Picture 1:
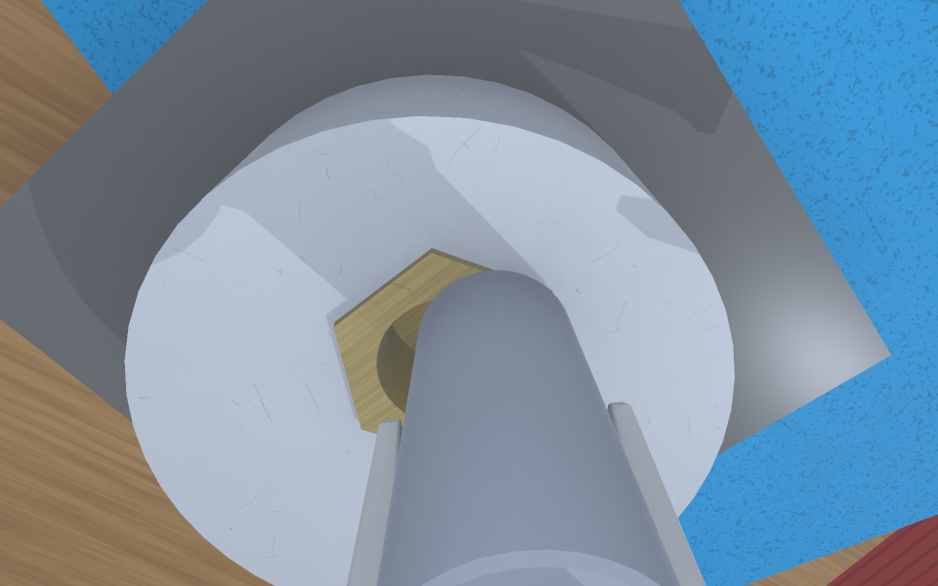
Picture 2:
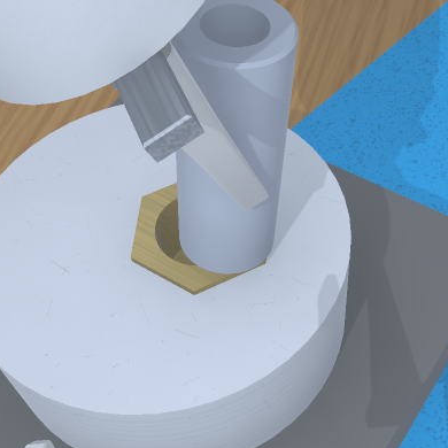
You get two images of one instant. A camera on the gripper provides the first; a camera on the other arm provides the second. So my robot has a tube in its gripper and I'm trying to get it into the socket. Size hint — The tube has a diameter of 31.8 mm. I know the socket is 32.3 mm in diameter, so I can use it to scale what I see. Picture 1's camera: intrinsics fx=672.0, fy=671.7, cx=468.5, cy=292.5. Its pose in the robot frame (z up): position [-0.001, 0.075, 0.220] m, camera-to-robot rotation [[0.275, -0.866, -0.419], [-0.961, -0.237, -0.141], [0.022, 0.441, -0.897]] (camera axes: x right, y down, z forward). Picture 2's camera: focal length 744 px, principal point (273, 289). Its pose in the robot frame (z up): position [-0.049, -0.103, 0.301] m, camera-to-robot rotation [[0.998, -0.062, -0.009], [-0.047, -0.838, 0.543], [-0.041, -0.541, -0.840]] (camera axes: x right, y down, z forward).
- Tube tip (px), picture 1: (495, 344)
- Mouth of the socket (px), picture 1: (452, 365)
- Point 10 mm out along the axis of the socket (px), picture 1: (453, 392)
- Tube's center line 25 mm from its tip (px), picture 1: (502, 402)
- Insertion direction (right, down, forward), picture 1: [-0.02, -0.44, 0.90]
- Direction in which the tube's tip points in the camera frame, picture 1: [-0.01, -0.32, 0.95]
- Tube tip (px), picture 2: (226, 236)
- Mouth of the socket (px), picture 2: (201, 227)
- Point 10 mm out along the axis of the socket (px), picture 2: (197, 208)
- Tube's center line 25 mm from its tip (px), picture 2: (228, 184)
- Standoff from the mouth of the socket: 2.6 mm
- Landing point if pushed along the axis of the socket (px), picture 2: (227, 240)
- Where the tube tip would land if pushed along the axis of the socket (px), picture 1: (494, 337)

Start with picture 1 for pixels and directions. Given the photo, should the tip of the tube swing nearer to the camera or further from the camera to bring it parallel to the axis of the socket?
Nearer

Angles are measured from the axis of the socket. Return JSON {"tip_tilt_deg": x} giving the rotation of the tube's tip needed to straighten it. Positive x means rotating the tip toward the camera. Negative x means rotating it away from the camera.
{"tip_tilt_deg": 7.4}

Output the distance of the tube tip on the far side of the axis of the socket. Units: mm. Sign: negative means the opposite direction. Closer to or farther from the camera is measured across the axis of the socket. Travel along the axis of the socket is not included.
-6.3

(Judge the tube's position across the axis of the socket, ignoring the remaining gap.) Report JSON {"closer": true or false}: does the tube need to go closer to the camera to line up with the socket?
{"closer": false}

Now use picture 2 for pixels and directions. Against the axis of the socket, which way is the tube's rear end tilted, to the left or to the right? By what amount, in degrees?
7.1° right

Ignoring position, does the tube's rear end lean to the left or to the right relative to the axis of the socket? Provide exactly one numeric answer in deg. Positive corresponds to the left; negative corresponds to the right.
-7.1
